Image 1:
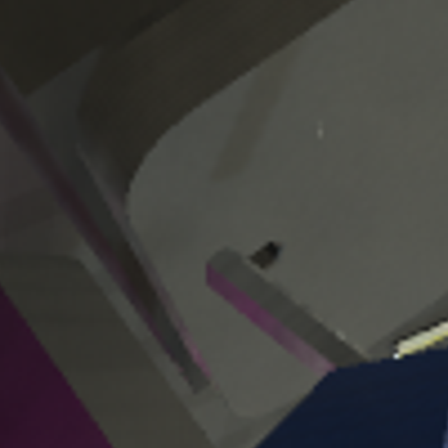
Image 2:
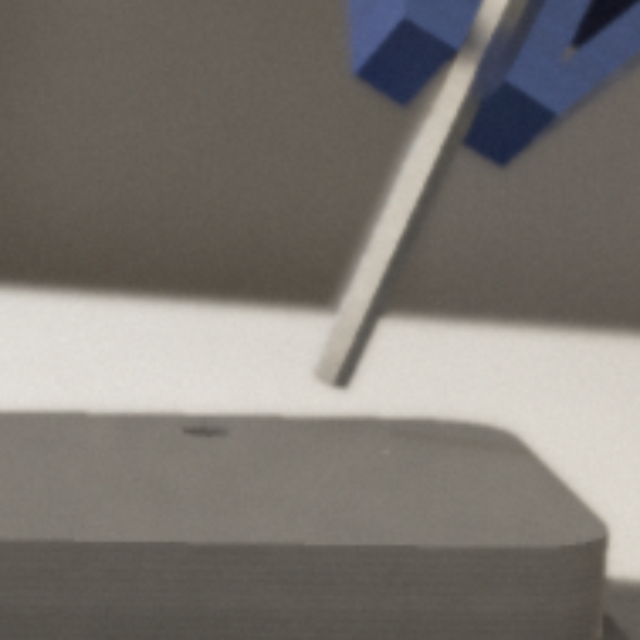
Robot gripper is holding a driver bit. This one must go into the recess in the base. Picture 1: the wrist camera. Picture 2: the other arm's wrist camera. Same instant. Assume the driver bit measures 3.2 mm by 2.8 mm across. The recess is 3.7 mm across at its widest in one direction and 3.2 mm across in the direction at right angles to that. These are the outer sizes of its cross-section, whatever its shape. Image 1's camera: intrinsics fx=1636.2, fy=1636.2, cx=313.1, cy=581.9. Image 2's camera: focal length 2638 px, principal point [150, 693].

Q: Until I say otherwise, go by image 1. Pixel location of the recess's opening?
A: [263, 260]
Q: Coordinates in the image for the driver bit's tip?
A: [221, 266]
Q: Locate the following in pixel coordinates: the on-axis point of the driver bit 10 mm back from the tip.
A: [308, 336]
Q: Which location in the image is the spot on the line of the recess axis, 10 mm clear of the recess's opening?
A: [340, 361]
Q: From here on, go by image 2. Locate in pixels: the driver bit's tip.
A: [329, 382]
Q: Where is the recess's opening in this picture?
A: [206, 430]
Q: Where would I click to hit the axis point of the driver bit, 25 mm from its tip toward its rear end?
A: [478, 53]
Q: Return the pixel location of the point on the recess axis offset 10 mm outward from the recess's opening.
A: [211, 287]
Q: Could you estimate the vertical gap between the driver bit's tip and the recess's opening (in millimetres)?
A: 3.0 mm
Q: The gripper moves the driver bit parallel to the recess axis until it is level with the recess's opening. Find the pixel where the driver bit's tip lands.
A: [327, 423]
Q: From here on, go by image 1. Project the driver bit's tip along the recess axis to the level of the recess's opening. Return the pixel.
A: [197, 234]
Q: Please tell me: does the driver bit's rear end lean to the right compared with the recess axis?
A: Yes
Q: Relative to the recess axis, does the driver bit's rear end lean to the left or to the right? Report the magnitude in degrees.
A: Right, 10°
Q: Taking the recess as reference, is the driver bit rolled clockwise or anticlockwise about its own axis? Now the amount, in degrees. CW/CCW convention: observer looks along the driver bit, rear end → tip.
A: Clockwise, 1°
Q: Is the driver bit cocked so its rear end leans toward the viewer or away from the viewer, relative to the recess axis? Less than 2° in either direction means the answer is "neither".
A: Toward
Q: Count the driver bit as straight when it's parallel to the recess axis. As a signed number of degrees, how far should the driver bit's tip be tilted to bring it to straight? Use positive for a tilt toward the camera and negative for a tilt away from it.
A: +20°
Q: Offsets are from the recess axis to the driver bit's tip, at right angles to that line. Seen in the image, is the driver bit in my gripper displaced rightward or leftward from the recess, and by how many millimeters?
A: Leftward, 2.6 mm
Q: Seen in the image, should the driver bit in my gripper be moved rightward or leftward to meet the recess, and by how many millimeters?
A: Rightward, 2.6 mm
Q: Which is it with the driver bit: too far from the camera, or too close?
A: Too close to the camera, 9.3 mm.
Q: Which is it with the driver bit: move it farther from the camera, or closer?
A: Move it farther from the camera, 9.3 mm.
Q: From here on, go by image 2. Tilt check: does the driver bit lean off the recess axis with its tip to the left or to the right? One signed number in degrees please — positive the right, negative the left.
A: -21
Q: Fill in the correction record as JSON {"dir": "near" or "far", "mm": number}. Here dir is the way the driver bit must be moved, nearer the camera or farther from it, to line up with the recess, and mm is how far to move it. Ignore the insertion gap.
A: {"dir": "near", "mm": 4.5}
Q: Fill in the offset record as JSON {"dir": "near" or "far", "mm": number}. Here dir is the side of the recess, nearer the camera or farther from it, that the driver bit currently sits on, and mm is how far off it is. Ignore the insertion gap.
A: {"dir": "far", "mm": 4.5}
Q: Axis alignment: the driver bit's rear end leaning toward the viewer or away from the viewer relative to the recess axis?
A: Toward
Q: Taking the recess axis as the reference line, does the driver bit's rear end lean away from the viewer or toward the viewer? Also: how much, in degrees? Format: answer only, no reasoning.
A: Toward, 7°
